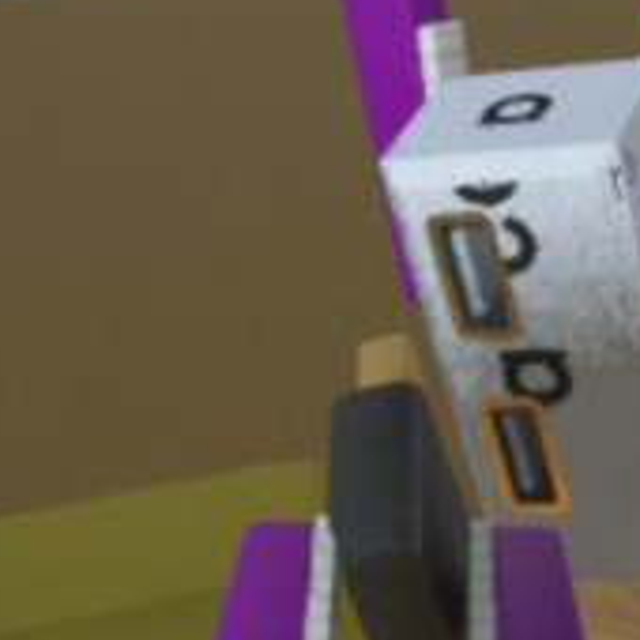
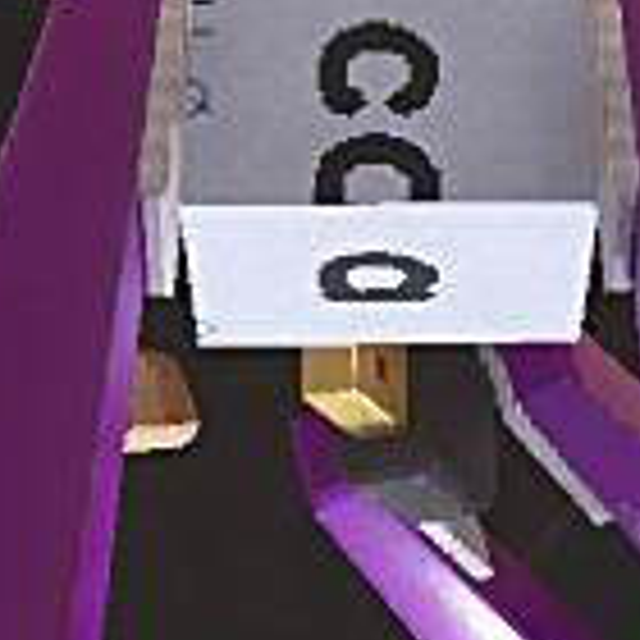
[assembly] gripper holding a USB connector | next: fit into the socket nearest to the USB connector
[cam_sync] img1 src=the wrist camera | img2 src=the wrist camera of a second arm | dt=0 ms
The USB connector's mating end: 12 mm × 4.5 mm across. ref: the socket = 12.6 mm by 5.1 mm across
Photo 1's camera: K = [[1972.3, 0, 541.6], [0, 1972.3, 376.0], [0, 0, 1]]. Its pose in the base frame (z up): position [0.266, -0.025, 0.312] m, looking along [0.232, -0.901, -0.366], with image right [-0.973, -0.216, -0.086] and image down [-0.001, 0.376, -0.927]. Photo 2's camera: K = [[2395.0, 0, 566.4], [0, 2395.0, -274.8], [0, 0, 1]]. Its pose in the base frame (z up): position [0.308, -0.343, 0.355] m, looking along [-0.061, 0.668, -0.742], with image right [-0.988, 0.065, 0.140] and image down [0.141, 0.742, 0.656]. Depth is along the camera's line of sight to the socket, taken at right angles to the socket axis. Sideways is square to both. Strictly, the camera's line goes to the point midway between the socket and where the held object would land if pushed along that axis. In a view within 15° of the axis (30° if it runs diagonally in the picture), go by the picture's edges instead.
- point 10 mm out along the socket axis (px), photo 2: x=326, y=252
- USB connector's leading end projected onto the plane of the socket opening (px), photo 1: x=473, y=275

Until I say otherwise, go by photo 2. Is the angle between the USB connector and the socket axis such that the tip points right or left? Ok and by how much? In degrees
20 degrees left
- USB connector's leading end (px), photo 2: x=328, y=317
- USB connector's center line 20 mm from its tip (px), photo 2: x=413, y=390
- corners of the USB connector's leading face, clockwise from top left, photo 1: x=359, y=341, x=406, y=330, x=442, y=432, x=396, y=443
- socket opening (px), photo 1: x=474, y=277
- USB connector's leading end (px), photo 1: x=401, y=387
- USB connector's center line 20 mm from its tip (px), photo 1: x=402, y=523
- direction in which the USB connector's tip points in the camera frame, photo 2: [-0.28, -0.51, -0.82]
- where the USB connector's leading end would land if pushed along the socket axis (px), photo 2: x=323, y=190
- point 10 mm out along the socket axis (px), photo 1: x=441, y=328
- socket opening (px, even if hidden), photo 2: x=323, y=188

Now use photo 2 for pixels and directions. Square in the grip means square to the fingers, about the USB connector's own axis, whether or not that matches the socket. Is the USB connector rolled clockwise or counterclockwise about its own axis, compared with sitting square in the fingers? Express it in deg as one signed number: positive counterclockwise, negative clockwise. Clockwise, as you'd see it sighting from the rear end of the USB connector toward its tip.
17

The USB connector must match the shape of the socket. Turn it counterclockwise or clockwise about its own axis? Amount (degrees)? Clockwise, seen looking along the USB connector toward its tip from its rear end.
0 degrees

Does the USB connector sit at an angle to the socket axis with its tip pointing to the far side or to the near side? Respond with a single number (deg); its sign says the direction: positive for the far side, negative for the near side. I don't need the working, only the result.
-4

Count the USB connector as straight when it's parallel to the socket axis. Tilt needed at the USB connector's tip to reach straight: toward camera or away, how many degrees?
Away, 4°

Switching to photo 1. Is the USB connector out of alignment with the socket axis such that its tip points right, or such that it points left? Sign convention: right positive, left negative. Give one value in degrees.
-18

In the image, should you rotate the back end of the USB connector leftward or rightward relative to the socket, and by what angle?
Leftward, 18°
